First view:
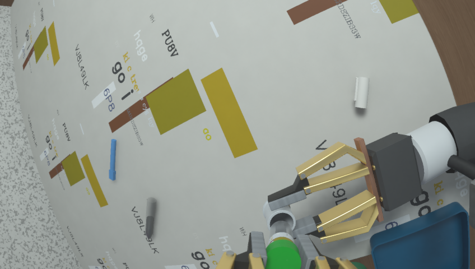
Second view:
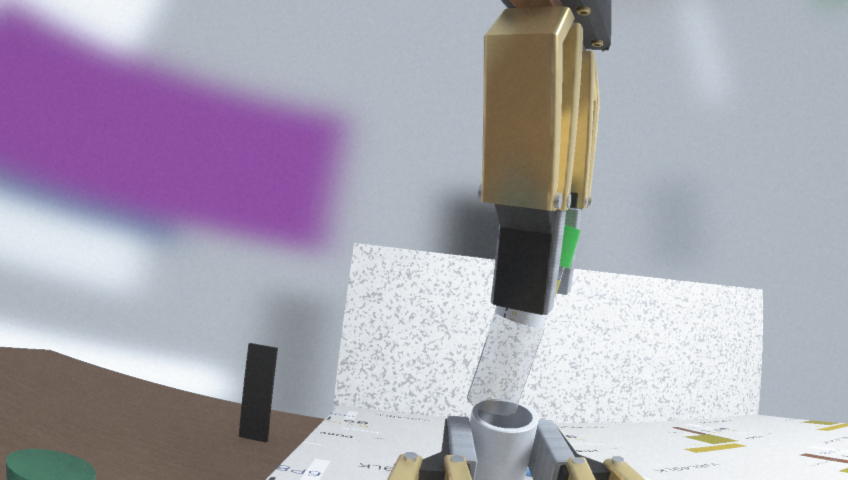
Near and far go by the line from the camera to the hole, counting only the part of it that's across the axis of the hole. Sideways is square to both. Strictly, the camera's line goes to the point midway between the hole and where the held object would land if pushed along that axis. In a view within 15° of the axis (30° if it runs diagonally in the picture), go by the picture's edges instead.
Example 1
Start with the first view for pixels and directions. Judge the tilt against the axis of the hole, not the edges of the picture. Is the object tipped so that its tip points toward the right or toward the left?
Its tip points toward the right.
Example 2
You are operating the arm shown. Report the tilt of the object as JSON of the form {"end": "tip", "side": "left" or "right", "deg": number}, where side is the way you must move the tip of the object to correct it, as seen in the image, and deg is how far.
{"end": "tip", "side": "left", "deg": 4}
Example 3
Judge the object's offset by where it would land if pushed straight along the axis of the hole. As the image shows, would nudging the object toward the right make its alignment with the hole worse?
No
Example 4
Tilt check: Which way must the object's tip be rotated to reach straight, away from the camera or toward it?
The tip must be rotated 11° toward the camera.
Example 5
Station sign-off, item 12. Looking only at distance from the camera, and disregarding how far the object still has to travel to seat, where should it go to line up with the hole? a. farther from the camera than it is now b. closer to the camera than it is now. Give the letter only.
b
